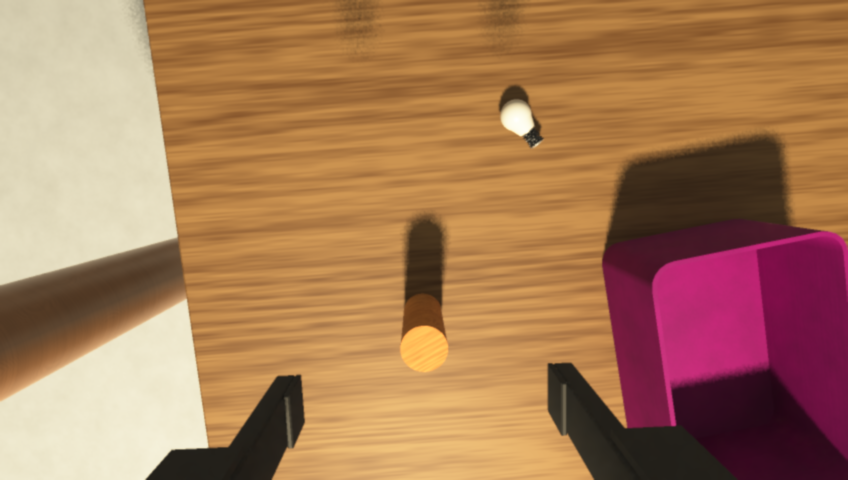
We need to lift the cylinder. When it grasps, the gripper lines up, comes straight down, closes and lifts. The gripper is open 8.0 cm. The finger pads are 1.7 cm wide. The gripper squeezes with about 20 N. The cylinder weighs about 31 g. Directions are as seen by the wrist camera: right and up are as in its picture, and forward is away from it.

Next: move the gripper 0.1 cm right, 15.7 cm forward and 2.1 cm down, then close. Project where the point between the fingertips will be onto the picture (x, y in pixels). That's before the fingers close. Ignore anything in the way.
[426, 349]

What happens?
It's held firmly, and lifts cleanly.

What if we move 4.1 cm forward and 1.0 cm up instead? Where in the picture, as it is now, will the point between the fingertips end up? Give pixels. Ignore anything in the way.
[425, 337]

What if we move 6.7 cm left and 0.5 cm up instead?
[220, 376]

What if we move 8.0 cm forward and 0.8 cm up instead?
[425, 325]

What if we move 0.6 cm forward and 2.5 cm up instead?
[425, 313]

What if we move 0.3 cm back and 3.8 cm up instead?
[425, 278]

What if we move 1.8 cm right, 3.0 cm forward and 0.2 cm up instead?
[470, 363]

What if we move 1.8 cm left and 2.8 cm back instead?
[358, 425]

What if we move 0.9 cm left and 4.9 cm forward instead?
[403, 356]
